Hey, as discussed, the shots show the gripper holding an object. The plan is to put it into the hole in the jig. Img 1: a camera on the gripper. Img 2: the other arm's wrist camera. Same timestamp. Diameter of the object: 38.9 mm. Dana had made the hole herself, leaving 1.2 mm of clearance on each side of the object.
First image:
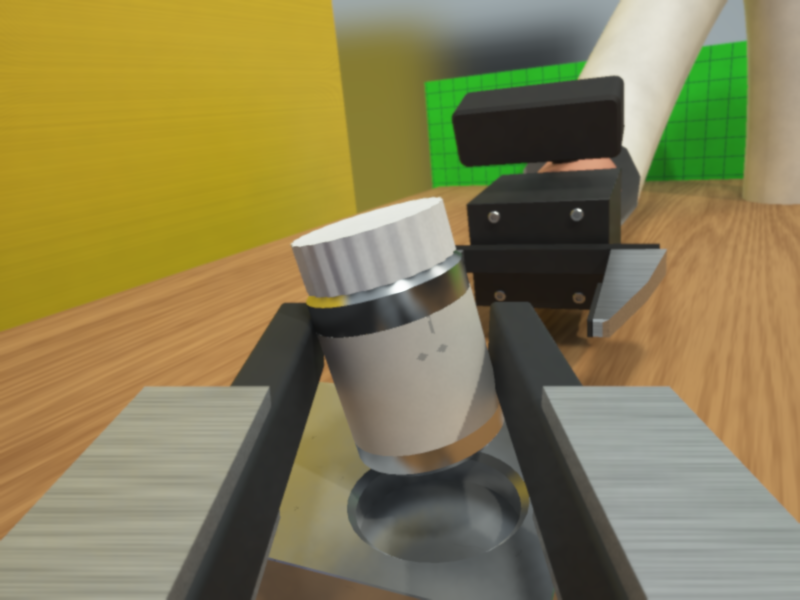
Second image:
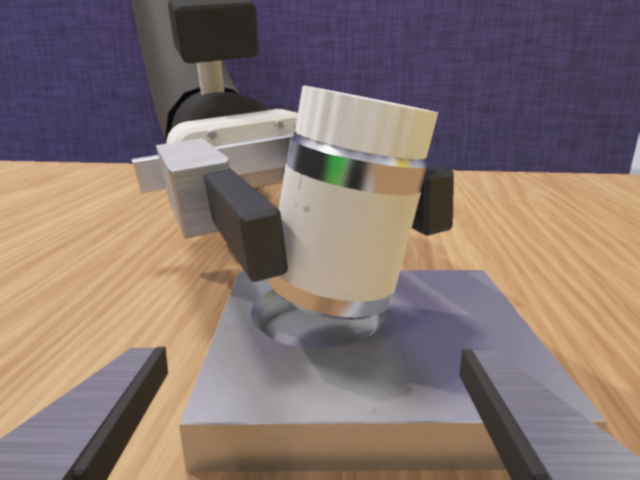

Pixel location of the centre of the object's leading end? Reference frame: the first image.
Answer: [432, 435]
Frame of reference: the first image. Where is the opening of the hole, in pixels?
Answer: [436, 496]
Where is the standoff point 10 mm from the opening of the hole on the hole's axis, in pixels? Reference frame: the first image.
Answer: [433, 461]
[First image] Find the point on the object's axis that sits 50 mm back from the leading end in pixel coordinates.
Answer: [376, 253]
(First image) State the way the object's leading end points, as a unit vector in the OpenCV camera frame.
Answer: [0.28, 0.93, 0.25]
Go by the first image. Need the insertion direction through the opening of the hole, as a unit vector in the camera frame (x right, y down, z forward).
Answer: [0.09, 0.95, 0.30]
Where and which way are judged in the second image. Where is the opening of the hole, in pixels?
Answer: [318, 309]
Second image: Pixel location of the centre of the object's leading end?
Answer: [328, 291]
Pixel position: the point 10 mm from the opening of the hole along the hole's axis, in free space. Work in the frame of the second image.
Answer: [317, 282]
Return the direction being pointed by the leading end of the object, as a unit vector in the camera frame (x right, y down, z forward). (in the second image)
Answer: [-0.19, 0.93, 0.32]
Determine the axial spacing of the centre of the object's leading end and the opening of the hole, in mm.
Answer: 11.5 mm
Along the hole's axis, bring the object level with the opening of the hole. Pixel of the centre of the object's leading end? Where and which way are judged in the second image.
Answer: [328, 323]
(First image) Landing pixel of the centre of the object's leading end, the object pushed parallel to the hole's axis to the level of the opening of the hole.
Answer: [435, 473]
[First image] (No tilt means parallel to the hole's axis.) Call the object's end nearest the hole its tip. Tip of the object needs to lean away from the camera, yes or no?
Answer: Yes
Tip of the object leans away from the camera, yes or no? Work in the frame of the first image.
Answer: No
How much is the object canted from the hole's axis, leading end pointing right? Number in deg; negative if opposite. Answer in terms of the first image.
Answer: 11
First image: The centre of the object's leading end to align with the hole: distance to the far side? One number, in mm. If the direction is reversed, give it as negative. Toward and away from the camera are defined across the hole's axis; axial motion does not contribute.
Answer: -9.5
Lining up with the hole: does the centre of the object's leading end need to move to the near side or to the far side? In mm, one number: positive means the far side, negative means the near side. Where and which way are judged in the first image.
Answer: -9.5
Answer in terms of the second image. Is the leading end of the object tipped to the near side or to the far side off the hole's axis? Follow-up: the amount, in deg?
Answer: Near side, 2°
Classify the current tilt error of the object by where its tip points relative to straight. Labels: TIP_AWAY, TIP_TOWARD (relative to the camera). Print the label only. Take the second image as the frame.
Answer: TIP_TOWARD
